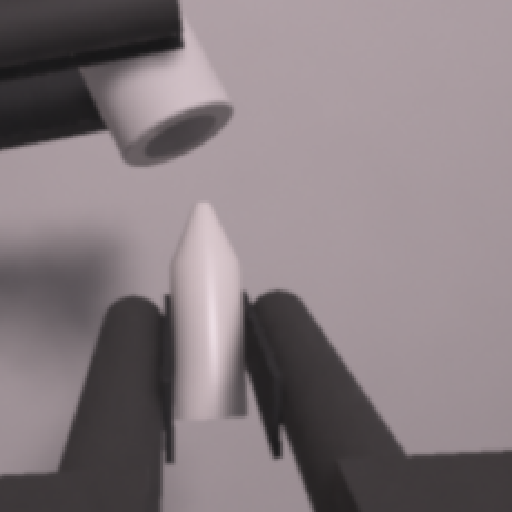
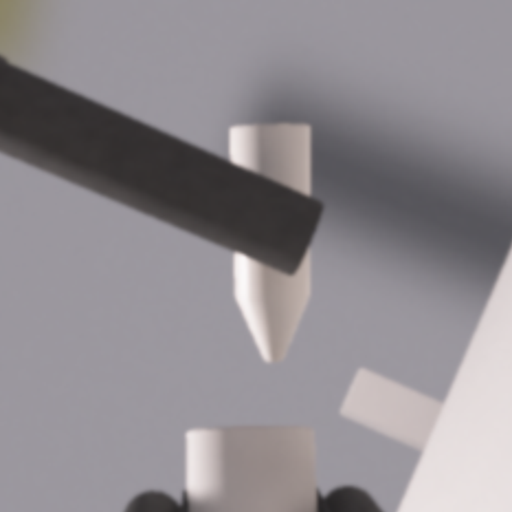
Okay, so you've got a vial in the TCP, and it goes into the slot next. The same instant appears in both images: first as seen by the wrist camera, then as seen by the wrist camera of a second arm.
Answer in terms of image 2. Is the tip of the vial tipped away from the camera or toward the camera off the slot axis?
away
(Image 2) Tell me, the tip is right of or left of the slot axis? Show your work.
Tip at [274, 359], slot at [250, 430]
Gap along the axis ≈ 12.9 mm
Pushed straight in, it lands at [276, 429]
Its miss has a component of 25.6 px right
Scale that way ≈ 5.38 px/mm
Offset = 25.6 / 5.38 = 4.8 mm
So: right
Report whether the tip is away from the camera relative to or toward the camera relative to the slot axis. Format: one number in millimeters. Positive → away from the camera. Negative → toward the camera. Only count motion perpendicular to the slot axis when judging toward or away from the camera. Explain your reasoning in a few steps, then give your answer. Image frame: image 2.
Image 2: tip at [274, 359], slot at [250, 430]
Image 1: tip at [201, 204], slot at [180, 136]
Let g be the gap along the axis, d the offset away from image 2's camera, and s the offset to the right in image 2
s ≈ 4.8 mm
In image 2 it looks 13.0 mm out along the axis: 1.0 g - 0.07 d = 13.0
In image 1 it looks -2.2 mm across the axis (right is positive): 0.98 d - 0.18 s = -2.2
Solving: g = 12.9 mm, d = -1.4 mm
So: -1.4
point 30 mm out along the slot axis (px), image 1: [250, 275]
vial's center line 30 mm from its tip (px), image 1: [209, 362]
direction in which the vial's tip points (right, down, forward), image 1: [-0.04, -0.96, 0.27]
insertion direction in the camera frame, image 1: [-0.44, -0.87, 0.23]
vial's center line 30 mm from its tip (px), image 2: [271, 189]
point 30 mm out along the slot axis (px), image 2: [246, 273]
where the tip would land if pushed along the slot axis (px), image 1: [173, 148]
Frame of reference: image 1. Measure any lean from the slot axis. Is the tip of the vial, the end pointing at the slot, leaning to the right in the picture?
Yes
